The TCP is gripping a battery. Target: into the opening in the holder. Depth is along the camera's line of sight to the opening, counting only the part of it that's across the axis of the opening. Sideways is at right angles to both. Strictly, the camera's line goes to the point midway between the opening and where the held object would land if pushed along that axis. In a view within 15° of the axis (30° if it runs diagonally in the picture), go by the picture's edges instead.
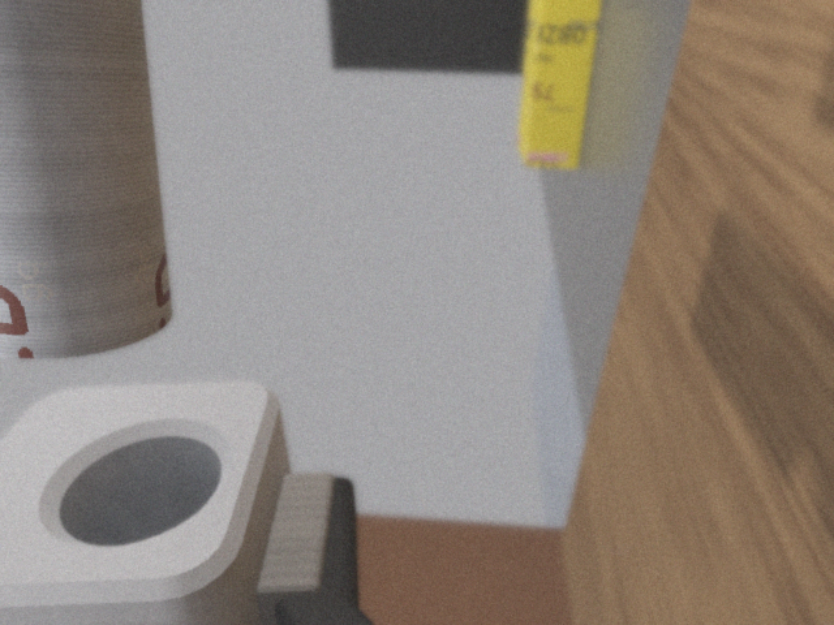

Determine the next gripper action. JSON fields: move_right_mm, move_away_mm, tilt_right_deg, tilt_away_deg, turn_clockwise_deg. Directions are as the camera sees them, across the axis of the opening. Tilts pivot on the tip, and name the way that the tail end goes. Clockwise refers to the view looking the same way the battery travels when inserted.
{"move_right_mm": 1.3, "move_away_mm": 5.1, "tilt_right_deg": -8, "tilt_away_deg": -4, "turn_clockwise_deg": 0}
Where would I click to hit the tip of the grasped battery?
(78, 323)
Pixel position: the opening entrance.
(140, 475)
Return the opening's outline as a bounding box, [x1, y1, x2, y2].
[55, 426, 218, 535]
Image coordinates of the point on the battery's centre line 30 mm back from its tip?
(33, 43)
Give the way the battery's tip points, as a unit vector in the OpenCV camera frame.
[-0.04, 0.93, 0.37]
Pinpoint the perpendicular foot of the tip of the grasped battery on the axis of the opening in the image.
(84, 304)
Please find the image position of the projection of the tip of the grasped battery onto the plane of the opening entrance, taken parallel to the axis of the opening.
(137, 500)
